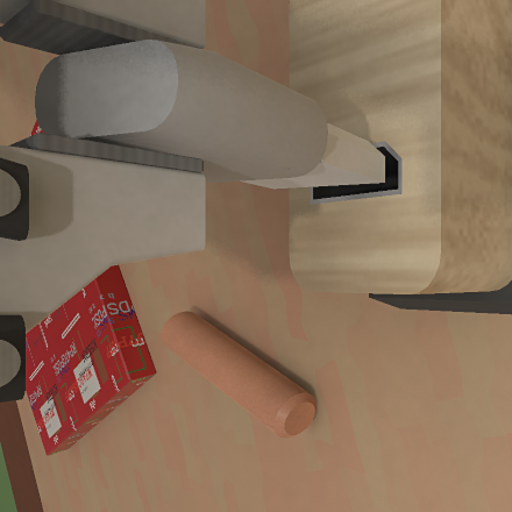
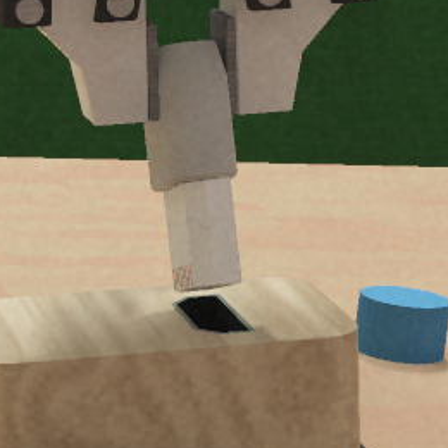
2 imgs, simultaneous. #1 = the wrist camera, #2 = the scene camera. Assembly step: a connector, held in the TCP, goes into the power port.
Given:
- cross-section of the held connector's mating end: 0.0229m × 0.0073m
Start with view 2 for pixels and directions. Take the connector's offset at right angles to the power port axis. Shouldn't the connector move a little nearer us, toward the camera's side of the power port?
No
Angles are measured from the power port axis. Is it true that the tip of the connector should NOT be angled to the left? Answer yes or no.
no
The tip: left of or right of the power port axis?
left
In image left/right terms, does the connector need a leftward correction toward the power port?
No
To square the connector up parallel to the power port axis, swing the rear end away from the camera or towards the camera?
towards
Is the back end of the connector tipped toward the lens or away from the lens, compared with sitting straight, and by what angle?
Away from the lens, 16°
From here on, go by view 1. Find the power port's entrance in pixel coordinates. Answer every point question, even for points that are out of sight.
[352, 173]
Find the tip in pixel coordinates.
[328, 165]
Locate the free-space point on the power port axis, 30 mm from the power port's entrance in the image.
[182, 142]
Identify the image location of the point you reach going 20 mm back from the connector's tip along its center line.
[244, 137]
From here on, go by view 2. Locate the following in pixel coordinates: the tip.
[205, 288]
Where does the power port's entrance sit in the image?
[209, 314]
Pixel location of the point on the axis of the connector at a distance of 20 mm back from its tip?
[192, 171]
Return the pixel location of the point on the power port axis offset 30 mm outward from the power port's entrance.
[205, 141]
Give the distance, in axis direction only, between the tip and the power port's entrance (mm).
4.8
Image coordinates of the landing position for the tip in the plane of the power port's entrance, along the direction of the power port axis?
[206, 316]
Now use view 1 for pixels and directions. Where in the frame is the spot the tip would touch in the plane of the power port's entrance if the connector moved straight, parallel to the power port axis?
[350, 169]
